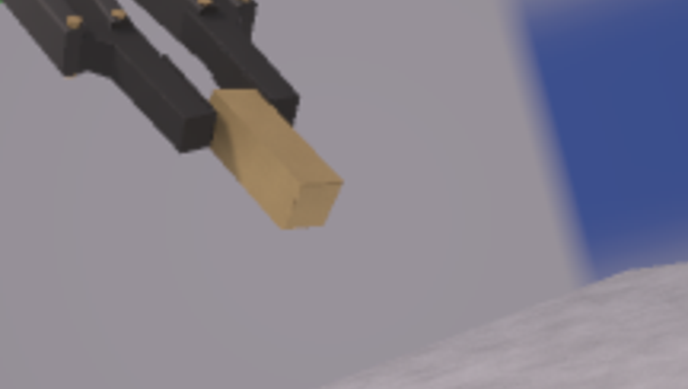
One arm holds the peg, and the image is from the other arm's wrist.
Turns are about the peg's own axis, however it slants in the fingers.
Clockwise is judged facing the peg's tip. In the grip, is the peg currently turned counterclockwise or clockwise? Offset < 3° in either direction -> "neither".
Clockwise

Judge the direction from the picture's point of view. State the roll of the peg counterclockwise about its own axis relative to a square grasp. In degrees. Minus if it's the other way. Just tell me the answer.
-12

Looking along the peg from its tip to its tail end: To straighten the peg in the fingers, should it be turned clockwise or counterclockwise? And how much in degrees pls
Counterclockwise, 12°
